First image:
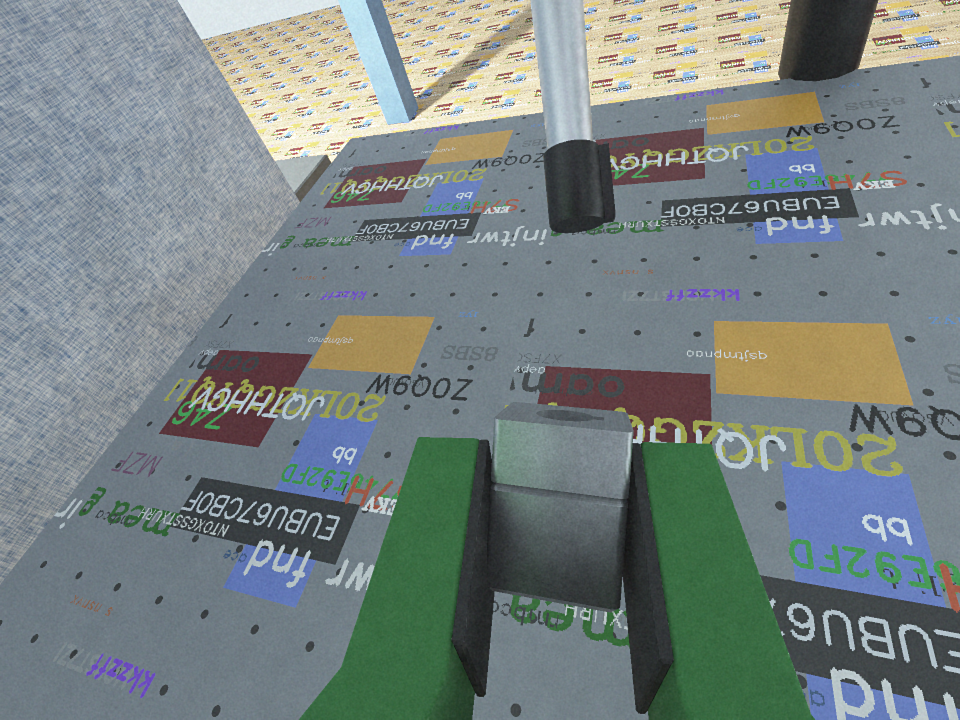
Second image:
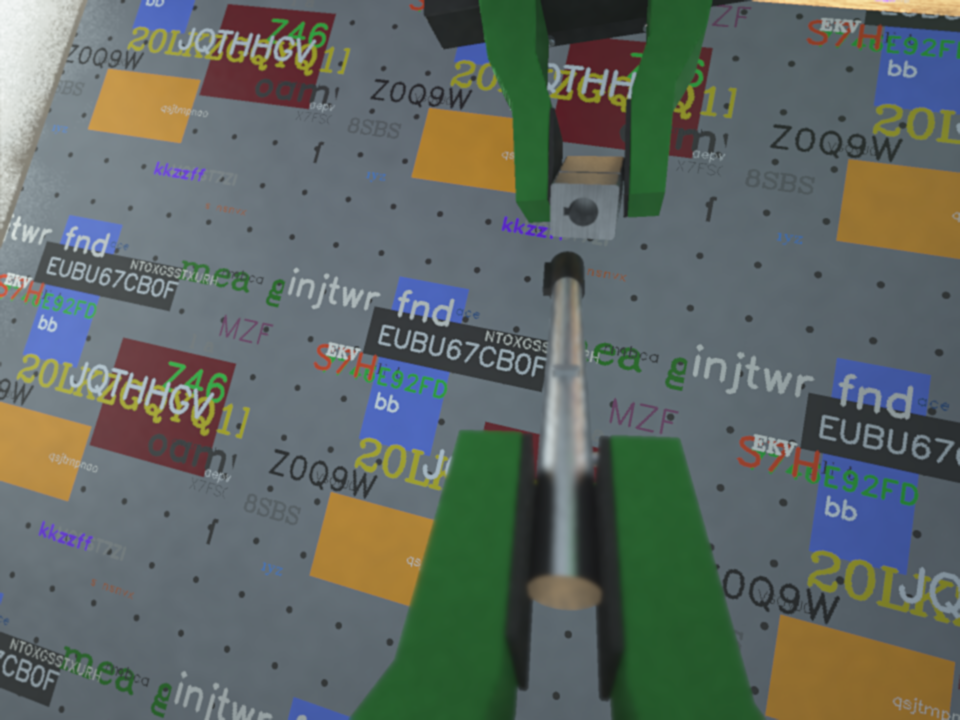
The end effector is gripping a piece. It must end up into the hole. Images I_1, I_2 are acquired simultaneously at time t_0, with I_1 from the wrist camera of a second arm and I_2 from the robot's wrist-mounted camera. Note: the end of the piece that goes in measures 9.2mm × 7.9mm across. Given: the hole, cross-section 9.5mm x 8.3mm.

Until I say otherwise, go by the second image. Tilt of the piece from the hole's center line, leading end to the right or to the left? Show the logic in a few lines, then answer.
Leading end at [566, 265]
50 mm back along its center line: [565, 438]
If it were straight, that would be at [515, 416]
The difference has a component of 54.7 px to the right
At about 6.26 px/mm, that's 54.7 / 6.26 = 8.7 mm
Its rear end leans asin(8.7 / 50) = 10° that way, so its leading end points to the left
Answer: left
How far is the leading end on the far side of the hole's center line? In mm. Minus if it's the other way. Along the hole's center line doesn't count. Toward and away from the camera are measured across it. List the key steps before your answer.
The second image: leading end at [566, 265], hole at [583, 212]
The first image: leading end at [577, 225], hole at [565, 415]
Let g be the gap along the axis, d the offset away from the second image's camera, and s the offset to the right in the second image
s ≈ 0.4 mm
In the second image it looks 12.3 mm out along the axis: 0.41 g + 0.91 d = 12.3
In the first image it looks 27.0 mm out along the axis: 0.98 g + 0.17 d + 0.06 s = 27.0
Solving: g = 27.3 mm, d = 1.2 mm
Answer: +1.2
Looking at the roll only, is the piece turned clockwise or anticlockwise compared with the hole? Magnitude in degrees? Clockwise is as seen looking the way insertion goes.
anticlockwise, 1°
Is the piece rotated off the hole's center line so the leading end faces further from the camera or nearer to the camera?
nearer
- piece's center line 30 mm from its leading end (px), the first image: [558, 22]
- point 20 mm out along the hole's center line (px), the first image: [574, 274]
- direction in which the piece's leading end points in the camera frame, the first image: [0.08, 1.00, -0.05]
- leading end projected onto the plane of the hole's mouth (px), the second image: [583, 217]
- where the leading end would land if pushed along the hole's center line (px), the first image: [565, 413]
